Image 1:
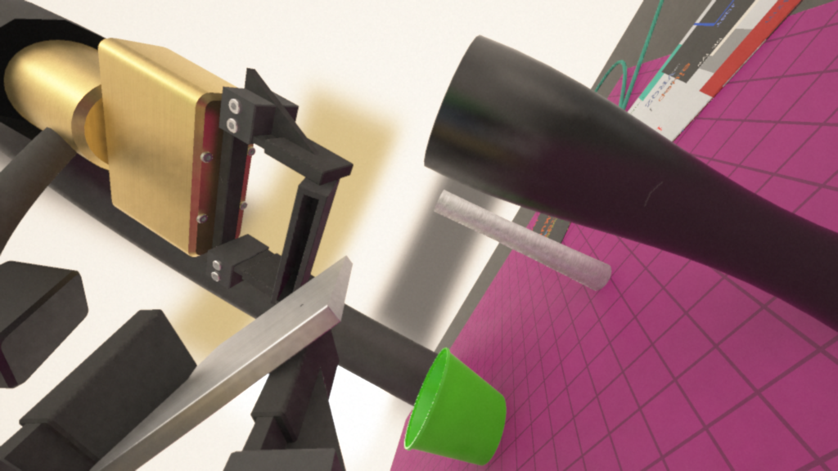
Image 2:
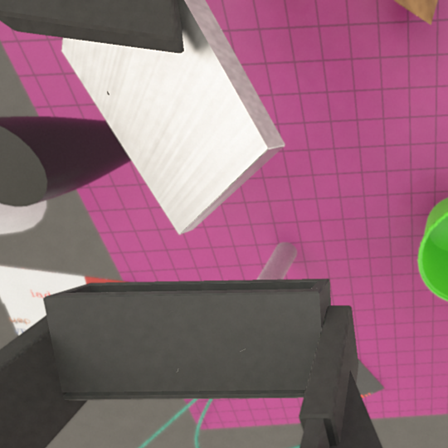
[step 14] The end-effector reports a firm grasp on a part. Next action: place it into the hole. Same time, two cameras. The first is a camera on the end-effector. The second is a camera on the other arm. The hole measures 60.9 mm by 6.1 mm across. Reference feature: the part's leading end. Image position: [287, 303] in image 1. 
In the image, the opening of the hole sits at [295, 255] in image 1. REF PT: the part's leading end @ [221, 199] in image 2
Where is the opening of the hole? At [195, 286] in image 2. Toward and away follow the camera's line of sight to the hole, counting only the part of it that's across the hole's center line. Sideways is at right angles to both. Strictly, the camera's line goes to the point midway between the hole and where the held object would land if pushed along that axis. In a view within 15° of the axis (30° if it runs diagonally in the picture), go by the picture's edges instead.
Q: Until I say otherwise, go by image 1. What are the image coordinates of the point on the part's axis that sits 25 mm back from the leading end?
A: [266, 329]
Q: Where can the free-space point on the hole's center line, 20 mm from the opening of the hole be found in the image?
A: [278, 285]
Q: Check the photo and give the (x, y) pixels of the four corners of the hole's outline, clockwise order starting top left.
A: [303, 194], [319, 199], [289, 305], [276, 301]
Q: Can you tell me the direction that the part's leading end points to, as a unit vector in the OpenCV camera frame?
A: [-0.17, -0.11, 0.98]
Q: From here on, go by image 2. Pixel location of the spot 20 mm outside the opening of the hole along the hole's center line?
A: [186, 208]
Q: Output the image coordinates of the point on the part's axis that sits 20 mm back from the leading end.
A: [178, 128]
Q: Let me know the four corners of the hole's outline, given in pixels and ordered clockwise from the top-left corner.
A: [66, 292], [90, 285], [316, 281], [310, 288]
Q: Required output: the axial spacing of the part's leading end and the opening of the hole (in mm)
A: 22.0
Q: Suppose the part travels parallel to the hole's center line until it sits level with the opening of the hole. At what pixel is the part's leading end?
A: [229, 280]
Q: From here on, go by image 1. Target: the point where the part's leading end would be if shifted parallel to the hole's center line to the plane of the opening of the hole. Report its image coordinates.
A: [304, 269]
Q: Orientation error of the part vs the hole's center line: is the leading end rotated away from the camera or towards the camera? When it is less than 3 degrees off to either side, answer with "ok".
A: Away
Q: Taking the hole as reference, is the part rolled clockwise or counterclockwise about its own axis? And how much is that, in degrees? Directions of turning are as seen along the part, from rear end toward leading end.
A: 34 degrees clockwise
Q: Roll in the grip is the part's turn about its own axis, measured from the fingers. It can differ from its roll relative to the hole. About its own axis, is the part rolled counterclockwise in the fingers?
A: Yes
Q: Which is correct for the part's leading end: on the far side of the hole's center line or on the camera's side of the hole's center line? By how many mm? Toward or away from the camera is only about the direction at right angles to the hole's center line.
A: 5.0 mm to the far side
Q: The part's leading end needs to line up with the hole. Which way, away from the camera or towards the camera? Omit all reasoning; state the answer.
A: Towards
